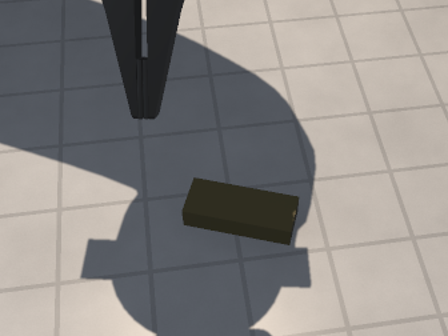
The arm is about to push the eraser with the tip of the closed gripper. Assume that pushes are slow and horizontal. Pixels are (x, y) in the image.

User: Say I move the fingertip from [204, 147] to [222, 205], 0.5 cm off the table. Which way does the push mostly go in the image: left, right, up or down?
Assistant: down

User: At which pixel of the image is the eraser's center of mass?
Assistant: [241, 210]

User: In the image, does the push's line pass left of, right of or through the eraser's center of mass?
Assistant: Left of it

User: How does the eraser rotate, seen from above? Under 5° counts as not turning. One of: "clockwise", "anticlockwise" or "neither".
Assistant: anticlockwise
